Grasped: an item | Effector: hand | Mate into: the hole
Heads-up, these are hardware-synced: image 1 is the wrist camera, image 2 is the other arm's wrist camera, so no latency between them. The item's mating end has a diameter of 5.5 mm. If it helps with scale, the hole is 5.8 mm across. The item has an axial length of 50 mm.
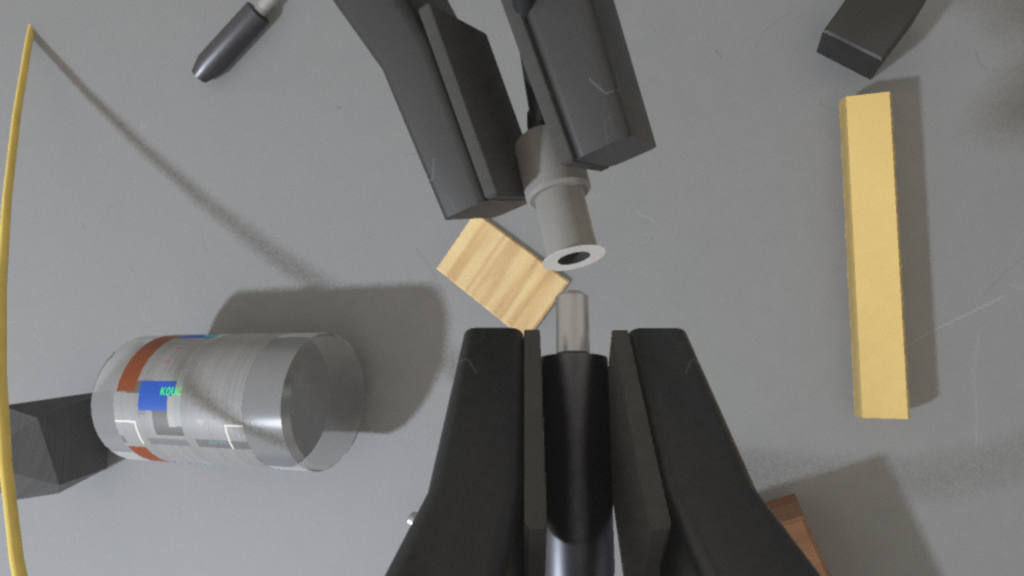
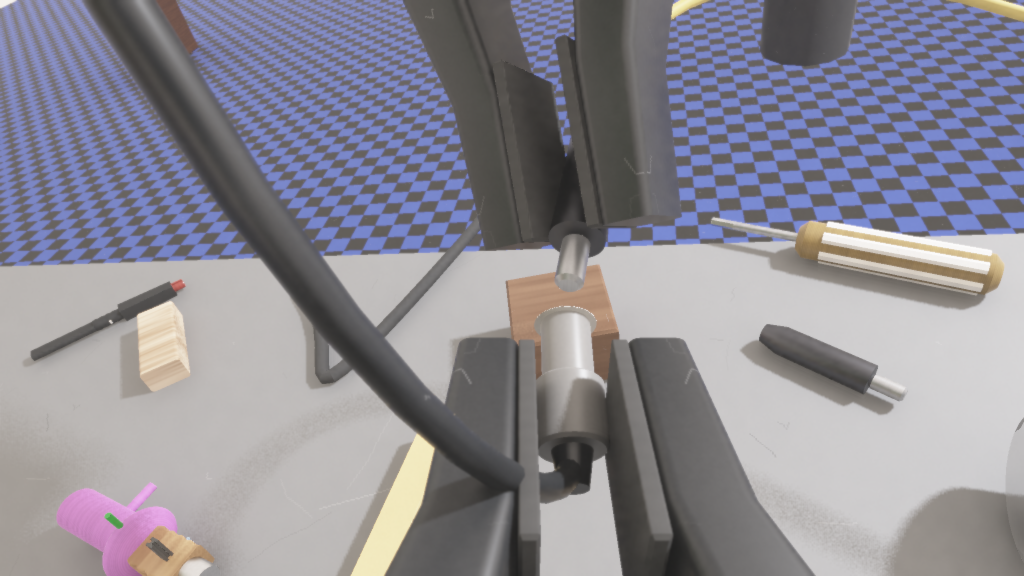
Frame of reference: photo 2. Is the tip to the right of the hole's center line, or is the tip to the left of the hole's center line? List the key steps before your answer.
Tip at [568, 285], hole at [565, 324]
Gap along the axis ≈ 6.7 mm
Pushed straight in, it lands at [570, 315]
Its miss has a component of 5.5 px to the right
Scale that way ≈ 5.63 px/mm
Offset = 5.5 / 5.63 = 1.0 mm
So: Right

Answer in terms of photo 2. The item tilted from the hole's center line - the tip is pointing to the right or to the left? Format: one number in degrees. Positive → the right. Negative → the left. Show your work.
Tip at [568, 285]
10 mm back along its center line: [576, 244]
If it were straight, that would be at [565, 245]
The difference has a component of 10.3 px to the right
At about 5.21 px/mm, that's 10.3 / 5.21 = 2.0 mm
Its rear end leans asin(2.0 / 10) = 12° that way, so its tip points to the left
So: -12

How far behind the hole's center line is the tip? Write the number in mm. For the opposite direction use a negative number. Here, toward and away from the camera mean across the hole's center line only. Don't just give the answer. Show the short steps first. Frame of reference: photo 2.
Photo 2: tip at [568, 285], hole at [565, 324]
Photo 1: tip at [571, 292], hole at [573, 258]
Let g be the gap along the axis, d the offset away from photo 2's camera, and s the offset to the right in photo 2
s ≈ 1.0 mm
In photo 2 it looks 7.1 mm out along the axis: 0.82 g - 0.57 d = 7.1
In photo 1 it looks 5.5 mm out along the axis: 0.94 g + 0.32 d + 0.09 s = 5.5
Solving: g = 6.7 mm, d = -2.8 mm
So: -2.8
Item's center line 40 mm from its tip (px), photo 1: [577, 551]
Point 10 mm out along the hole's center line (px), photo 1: [586, 312]
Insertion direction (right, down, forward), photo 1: [-0.19, -0.93, 0.31]
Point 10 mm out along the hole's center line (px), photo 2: [562, 281]
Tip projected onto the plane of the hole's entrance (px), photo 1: [563, 255]

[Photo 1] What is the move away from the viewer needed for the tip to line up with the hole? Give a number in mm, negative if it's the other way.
+2.4

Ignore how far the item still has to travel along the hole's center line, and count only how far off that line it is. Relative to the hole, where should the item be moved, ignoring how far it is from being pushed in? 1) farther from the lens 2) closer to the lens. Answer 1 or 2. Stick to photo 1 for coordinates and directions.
1
